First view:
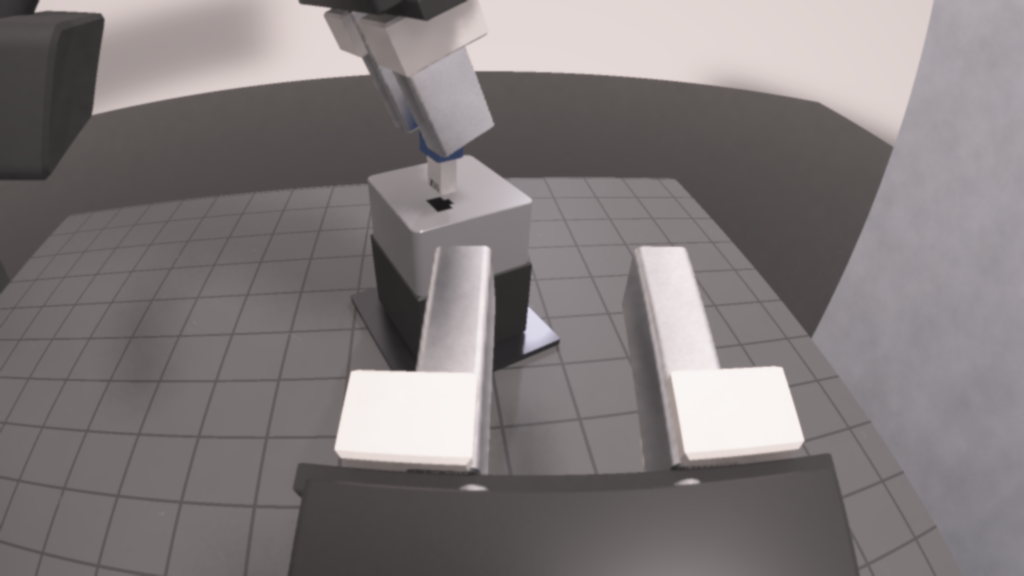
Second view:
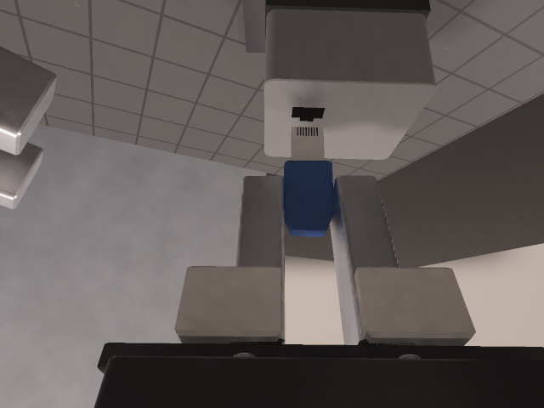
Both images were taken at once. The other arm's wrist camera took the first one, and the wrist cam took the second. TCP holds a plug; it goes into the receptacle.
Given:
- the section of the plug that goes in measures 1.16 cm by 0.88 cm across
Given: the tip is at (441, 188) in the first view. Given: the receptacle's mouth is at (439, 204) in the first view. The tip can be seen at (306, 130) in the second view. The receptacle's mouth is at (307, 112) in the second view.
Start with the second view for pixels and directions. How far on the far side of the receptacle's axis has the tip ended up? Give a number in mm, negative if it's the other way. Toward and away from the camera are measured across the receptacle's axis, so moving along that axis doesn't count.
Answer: 1
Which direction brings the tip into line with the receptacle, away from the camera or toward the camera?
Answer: Toward
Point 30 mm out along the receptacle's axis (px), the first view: (437, 135)
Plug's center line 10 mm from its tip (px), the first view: (441, 165)
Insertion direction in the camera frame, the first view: [-0.05, 0.80, 0.60]
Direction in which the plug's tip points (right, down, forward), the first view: [-0.05, 0.80, 0.60]
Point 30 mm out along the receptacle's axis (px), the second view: (308, 186)
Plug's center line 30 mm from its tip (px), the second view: (307, 206)
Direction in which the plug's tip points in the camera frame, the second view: [0.02, -0.94, 0.34]
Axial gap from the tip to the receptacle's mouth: 7 mm
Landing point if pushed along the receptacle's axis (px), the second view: (306, 114)
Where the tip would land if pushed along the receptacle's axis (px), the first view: (442, 203)
